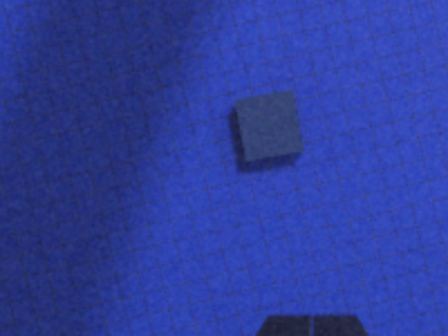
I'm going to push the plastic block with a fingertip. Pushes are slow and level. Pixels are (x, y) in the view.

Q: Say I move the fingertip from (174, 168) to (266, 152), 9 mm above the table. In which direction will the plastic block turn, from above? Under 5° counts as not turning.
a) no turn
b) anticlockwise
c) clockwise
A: b
